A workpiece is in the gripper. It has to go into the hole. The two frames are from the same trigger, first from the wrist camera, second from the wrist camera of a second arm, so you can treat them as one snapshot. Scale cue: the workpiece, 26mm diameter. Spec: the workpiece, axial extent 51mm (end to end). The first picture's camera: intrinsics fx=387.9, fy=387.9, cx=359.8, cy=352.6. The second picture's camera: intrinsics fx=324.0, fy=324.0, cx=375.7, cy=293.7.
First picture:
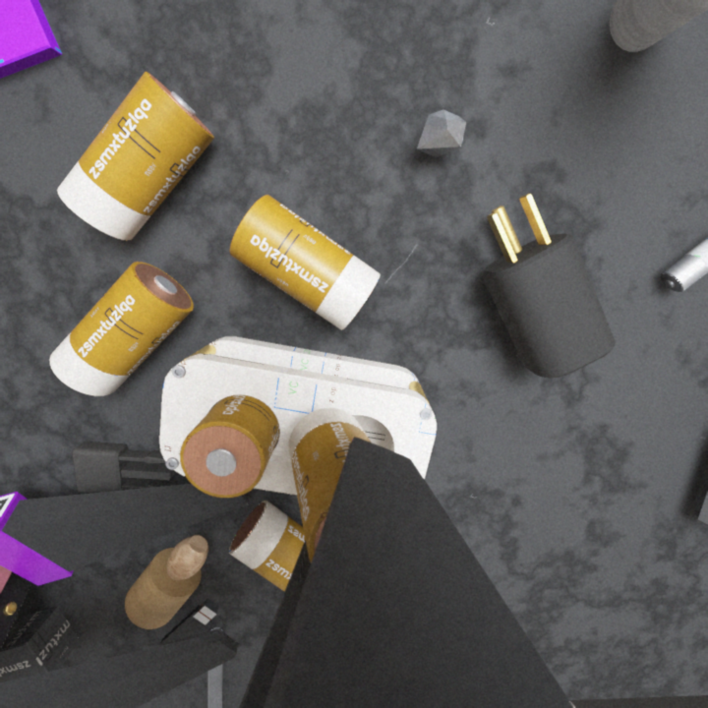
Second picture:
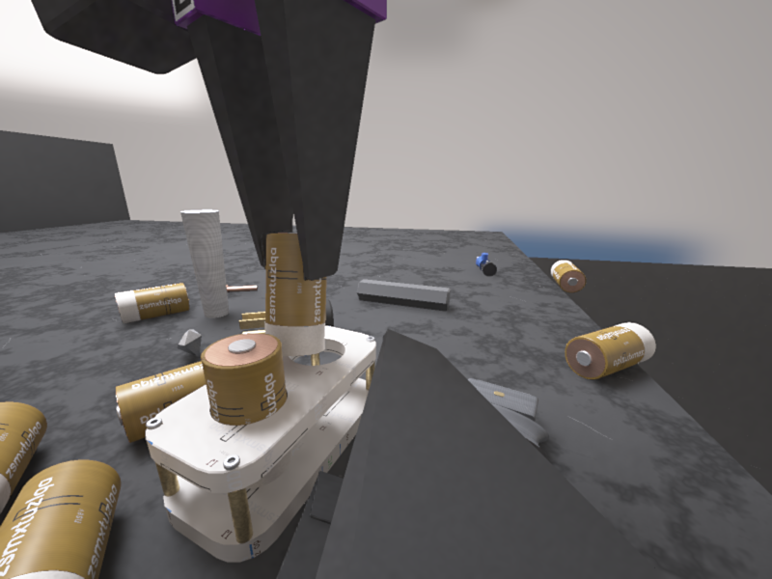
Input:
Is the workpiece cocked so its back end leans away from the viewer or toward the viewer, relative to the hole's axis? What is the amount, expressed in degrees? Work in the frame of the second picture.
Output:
14° away
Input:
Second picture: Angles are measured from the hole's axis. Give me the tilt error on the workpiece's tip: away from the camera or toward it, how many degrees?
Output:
Toward the camera, 14°
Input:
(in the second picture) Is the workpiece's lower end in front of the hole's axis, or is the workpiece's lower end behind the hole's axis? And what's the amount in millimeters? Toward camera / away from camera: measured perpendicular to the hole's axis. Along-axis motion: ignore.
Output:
7 mm in front
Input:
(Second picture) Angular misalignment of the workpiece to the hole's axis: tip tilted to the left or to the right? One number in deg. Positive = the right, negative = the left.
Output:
-5
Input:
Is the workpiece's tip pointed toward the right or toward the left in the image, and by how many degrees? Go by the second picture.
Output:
Toward the left, 5°
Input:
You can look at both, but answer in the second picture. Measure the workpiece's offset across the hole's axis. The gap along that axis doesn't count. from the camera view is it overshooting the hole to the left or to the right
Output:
to the left
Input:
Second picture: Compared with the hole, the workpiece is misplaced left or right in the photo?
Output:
Left
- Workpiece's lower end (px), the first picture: [326, 442]
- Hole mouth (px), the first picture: [357, 449]
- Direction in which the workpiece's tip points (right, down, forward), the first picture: [-0.26, -0.22, 0.94]
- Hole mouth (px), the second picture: [317, 350]
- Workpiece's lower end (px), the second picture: [295, 349]
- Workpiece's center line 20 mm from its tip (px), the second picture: [296, 304]
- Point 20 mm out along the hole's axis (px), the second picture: [315, 311]
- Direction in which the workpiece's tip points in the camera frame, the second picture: [-0.04, 1.00, 0.07]
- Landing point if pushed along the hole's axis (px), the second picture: [296, 360]
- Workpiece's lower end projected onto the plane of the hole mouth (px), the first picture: [327, 435]
